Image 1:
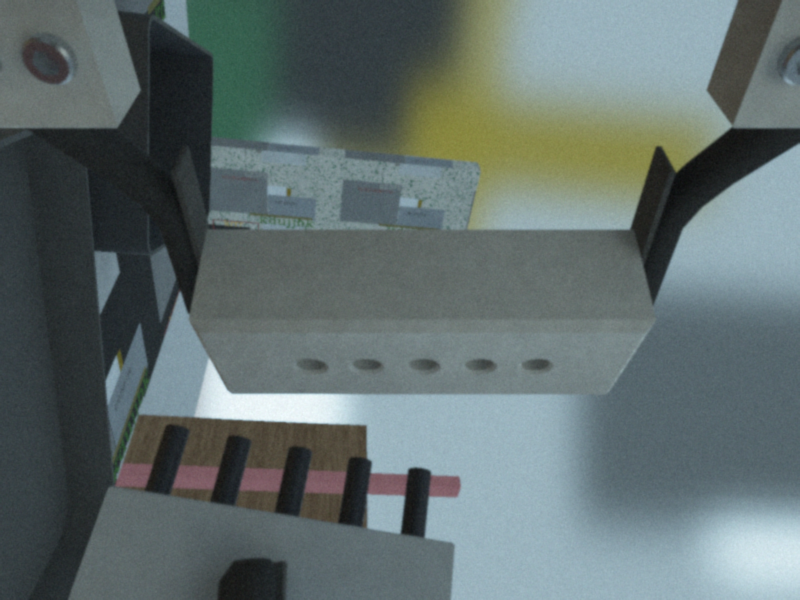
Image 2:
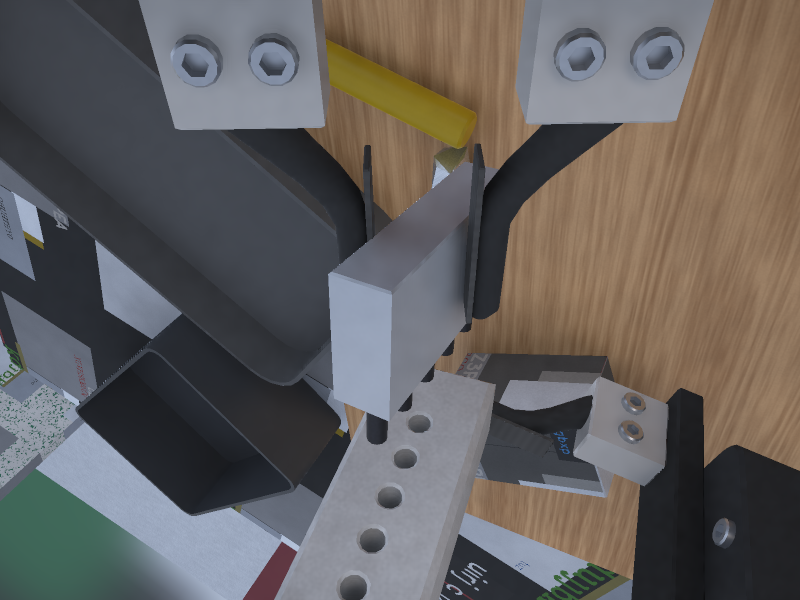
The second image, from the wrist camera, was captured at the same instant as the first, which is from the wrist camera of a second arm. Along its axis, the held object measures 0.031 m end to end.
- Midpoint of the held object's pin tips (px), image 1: (300, 450)
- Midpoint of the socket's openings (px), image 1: (423, 367)
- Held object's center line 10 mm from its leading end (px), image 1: (283, 528)
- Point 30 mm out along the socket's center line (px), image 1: (427, 597)
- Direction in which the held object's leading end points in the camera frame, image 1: [0.12, -0.84, 0.52]
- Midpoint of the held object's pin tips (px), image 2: (424, 376)
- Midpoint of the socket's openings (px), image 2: (389, 495)
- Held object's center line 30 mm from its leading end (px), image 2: (434, 219)
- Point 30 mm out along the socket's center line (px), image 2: (386, 374)
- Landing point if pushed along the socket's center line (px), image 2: (423, 421)
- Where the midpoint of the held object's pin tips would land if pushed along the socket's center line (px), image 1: (307, 365)
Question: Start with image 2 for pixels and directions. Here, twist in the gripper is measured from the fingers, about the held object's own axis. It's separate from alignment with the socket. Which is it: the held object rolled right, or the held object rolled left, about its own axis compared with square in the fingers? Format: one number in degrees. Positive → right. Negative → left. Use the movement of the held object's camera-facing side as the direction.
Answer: -29
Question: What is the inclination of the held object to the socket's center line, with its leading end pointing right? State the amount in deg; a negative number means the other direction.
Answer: -1
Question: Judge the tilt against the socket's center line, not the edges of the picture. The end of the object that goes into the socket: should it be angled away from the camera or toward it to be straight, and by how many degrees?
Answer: Away from the camera, 7°
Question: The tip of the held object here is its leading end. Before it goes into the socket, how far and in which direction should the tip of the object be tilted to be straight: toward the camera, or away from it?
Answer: 7° away from the camera
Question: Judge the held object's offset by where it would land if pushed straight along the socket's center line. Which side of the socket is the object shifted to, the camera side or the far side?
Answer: The far side, 15.3 mm.
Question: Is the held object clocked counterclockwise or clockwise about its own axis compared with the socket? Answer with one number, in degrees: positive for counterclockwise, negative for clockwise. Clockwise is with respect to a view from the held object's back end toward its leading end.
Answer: -10
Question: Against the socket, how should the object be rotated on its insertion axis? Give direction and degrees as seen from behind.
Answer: Anticlockwise 10°
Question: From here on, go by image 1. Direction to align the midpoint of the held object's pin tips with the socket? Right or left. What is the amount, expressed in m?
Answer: Right, 0.0163 m
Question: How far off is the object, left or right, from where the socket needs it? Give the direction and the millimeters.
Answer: 16.3 mm left
